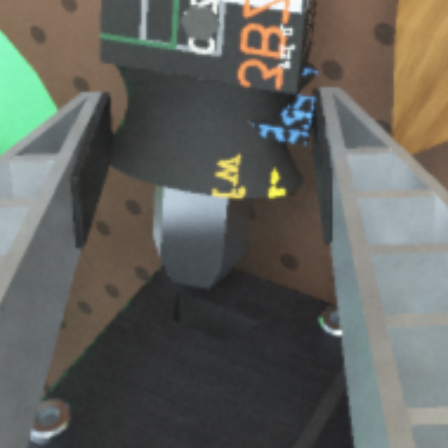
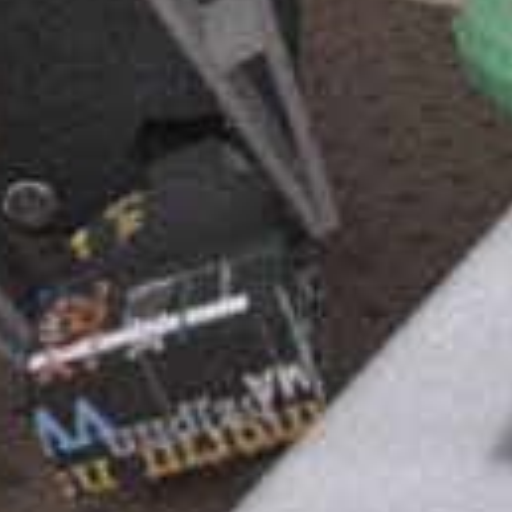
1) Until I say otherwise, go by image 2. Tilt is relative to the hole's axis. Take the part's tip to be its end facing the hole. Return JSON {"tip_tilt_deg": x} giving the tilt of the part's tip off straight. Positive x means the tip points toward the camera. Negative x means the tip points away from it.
{"tip_tilt_deg": 7.6}
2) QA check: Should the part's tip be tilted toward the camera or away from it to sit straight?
The tip should be tilted 7.6° away from the camera.
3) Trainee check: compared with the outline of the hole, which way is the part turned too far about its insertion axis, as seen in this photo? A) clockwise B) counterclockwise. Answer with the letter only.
B
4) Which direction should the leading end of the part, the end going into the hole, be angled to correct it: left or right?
left
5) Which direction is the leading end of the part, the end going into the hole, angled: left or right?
right
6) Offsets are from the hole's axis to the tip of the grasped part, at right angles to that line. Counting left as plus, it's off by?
-2 mm
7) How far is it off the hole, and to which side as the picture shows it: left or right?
2 mm to the right
